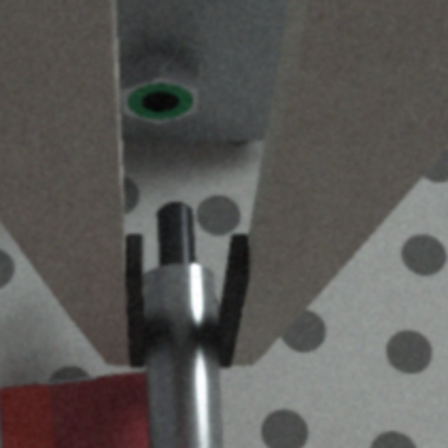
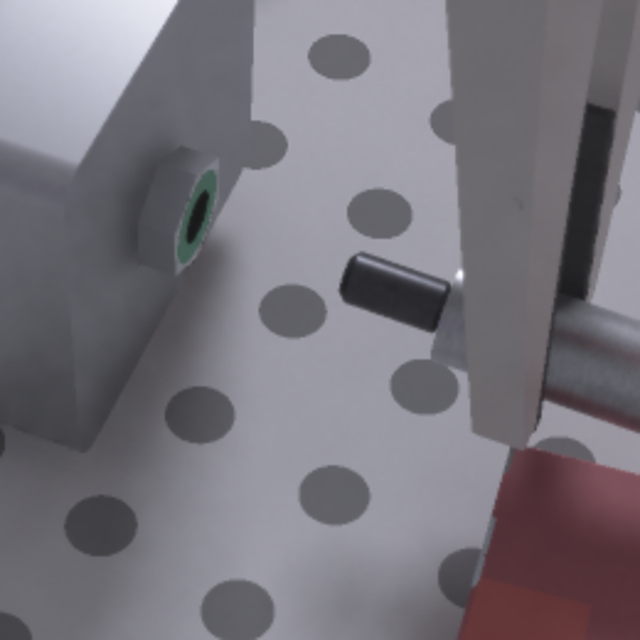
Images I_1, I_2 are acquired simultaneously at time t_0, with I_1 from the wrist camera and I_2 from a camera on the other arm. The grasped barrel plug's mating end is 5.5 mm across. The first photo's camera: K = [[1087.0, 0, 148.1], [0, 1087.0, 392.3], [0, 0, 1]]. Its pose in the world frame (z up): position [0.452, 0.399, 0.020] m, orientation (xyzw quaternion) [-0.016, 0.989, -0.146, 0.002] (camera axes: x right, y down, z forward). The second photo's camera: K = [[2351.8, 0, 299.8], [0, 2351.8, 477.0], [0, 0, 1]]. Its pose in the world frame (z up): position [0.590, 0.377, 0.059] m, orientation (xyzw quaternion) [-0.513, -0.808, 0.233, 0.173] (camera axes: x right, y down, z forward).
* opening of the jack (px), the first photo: (160, 101)
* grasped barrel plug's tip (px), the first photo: (174, 206)
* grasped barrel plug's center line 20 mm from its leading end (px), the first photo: (180, 336)
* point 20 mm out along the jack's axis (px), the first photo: (163, 224)
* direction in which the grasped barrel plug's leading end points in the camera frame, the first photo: [-0.04, -0.97, 0.24]
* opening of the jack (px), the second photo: (197, 216)
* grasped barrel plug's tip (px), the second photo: (345, 274)
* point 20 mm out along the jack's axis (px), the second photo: (383, 279)
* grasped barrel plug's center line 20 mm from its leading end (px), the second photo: (533, 340)
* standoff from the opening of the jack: 15 mm
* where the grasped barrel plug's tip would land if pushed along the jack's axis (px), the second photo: (204, 227)
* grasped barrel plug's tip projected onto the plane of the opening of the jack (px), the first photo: (172, 114)
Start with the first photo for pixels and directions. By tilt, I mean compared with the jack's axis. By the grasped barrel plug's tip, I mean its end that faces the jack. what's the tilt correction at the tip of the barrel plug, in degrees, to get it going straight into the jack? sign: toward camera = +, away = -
-3°
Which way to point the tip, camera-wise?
Away from the camera.
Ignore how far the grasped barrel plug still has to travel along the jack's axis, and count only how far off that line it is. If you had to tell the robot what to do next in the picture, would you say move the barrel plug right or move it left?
I'd say move it left.
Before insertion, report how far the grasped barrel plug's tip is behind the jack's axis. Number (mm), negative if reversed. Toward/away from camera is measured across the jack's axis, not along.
4
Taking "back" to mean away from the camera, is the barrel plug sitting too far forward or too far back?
too far back
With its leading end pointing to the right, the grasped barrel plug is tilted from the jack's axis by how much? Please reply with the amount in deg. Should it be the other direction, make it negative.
-1
